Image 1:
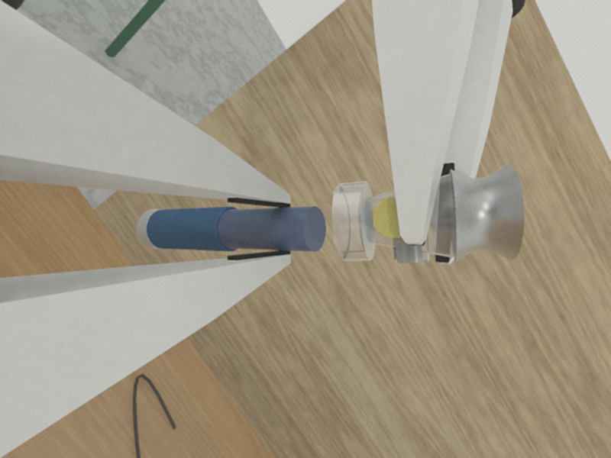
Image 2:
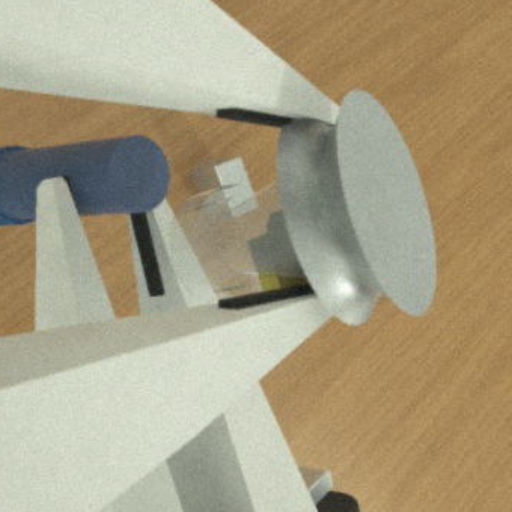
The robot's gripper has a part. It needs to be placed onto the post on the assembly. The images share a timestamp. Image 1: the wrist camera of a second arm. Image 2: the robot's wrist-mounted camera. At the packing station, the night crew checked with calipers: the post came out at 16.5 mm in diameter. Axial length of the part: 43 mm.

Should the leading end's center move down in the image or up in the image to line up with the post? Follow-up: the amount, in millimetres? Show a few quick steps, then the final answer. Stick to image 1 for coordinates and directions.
Leading end at (341, 222), post at (315, 228)
Gap along the axis ≈ 18.1 mm
Pushed straight on, it lands at (291, 223)
Its miss has a component of 6.1 px up in the image
Scale that way ≈ 2.92 px/mm
Offset = 6.1 / 2.92 = 2.1 mm
Answer: Down, 2.1 mm
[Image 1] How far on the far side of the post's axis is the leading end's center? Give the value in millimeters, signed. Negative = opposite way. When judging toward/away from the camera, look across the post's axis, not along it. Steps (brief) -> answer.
Image 1: leading end at (341, 222), post at (315, 228)
Image 2: leading end at (214, 248), post at (141, 173)
Let g be the gap along the axis, d the offset away from image 1's camera, and s the offset downward in image 1
s ≈ -2.1 mm
In image 1 it looks 7.9 mm out along the axis: 0.87 g + 0.49 d = 7.9
In image 2 it looks 16.3 mm across the axis (down is positive): -0.99 d - 0.12 s = 16.3
Solving: g = 18.2 mm, d = -16.2 mm
Answer: -16.2
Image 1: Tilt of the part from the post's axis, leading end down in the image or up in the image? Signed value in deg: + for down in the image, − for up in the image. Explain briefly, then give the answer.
Leading end at (341, 222)
30 mm back along its center line: (450, 216)
If it were straight, that would be at (449, 221)
The difference has a component of 5.6 px up in the image
At about 3.83 px/mm, that's 5.6 / 3.83 = 1.5 mm
Its back end leans asin(1.5 / 30) = 3° that way, so its leading end points down in the image
Answer: 3
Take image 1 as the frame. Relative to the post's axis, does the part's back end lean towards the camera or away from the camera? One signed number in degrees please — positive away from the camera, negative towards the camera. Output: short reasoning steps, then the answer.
If it were straight, the part would be seen about 65° from end-on
It's seen about 76° from end-on
Its back end leans 76 - 65 = 11° away from the camera, so its leading end points towards the camera
Answer: 11
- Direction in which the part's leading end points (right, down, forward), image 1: [-0.94, 0.05, 0.35]
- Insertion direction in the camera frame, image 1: [-0.86, 0.00, 0.51]
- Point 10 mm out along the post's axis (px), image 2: (175, 170)
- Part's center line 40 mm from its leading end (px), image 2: (374, 206)
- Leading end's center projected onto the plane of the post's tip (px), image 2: (149, 249)
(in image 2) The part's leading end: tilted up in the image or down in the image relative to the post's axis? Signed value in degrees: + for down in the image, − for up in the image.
10
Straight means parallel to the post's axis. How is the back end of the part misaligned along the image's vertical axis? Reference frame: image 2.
Tilted up
